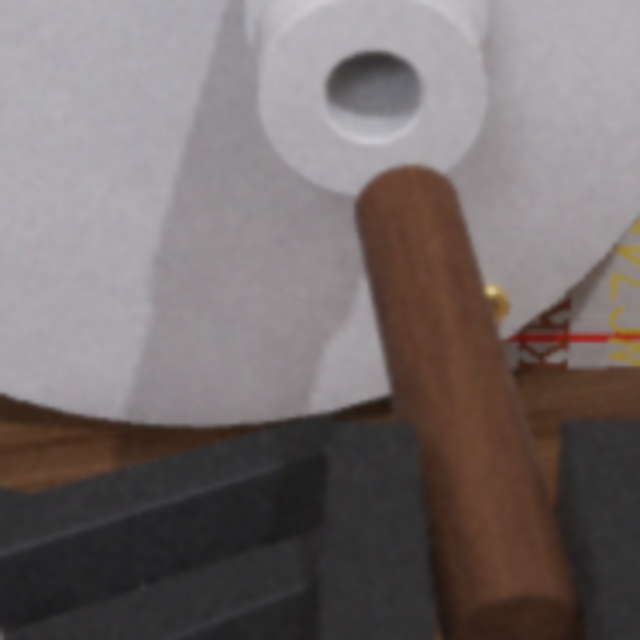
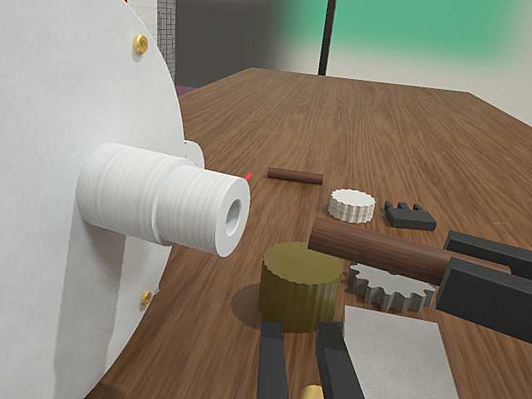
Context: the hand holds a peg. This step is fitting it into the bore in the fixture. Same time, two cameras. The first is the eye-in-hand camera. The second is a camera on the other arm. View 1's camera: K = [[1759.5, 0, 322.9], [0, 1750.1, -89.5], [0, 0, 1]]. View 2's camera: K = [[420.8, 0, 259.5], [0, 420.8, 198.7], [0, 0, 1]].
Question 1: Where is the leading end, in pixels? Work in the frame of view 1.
(406, 208)

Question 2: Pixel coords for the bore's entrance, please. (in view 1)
(373, 97)

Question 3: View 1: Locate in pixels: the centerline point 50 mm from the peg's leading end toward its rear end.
(510, 616)

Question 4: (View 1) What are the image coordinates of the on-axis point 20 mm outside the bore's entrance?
(381, 191)

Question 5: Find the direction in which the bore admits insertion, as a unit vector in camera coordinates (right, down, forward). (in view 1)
[-0.01, -0.37, 0.93]

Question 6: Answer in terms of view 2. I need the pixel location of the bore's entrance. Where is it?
(233, 217)

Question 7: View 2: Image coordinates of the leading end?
(312, 232)

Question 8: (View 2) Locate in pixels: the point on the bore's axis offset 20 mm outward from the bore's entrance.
(295, 233)

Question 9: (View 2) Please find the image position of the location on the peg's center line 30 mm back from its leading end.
(416, 260)

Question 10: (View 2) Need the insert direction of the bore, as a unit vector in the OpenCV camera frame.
[-0.92, -0.22, 0.31]

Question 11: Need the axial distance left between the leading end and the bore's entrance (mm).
24.5 mm

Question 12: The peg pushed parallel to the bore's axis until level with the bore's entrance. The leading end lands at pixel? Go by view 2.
(237, 212)

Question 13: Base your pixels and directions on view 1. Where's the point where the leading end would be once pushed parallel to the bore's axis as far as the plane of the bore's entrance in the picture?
(393, 91)

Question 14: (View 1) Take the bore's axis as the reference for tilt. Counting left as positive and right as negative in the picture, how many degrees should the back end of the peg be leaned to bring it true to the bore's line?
4.7°

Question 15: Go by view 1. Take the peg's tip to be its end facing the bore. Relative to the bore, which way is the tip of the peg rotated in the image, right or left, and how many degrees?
Left, 4.7 degrees

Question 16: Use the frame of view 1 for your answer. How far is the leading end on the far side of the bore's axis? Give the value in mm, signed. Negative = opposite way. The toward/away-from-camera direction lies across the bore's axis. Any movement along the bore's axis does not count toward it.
-0.5

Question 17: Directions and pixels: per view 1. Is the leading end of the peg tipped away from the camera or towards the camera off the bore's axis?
Towards
